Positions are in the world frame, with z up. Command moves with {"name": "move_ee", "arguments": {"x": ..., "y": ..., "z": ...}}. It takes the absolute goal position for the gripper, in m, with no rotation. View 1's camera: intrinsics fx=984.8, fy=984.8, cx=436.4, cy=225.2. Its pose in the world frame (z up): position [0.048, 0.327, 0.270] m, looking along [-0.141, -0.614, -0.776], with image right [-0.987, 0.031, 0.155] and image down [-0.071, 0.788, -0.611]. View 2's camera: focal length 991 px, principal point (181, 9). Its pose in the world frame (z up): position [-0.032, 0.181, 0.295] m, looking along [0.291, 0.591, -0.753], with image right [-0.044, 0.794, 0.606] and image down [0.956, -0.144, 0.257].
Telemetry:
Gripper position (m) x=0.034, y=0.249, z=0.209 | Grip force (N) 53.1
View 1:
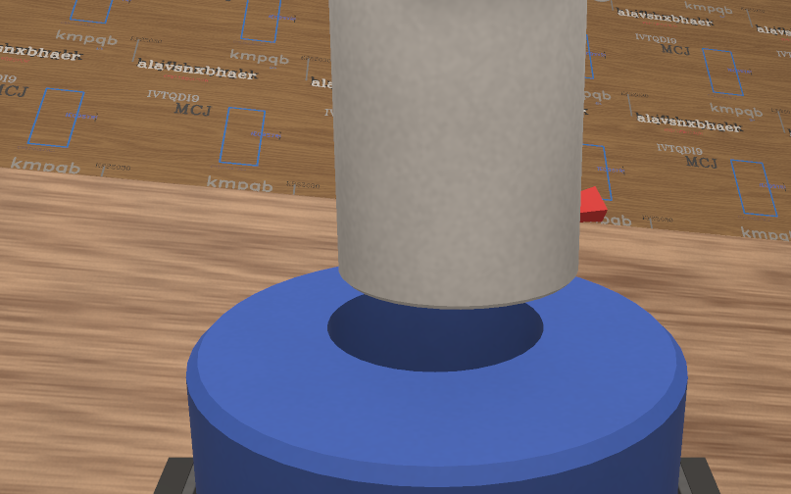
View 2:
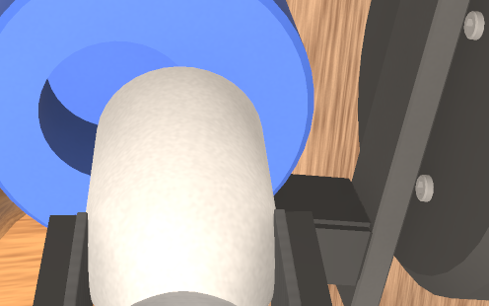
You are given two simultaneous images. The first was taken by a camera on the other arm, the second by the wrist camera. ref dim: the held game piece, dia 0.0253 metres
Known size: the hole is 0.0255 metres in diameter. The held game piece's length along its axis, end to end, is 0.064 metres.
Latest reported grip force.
53.1 N

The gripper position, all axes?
x=0.034, y=0.249, z=0.209

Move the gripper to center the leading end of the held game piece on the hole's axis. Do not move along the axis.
{"name": "move_ee", "arguments": {"x": 0.035, "y": 0.241, "z": 0.204}}
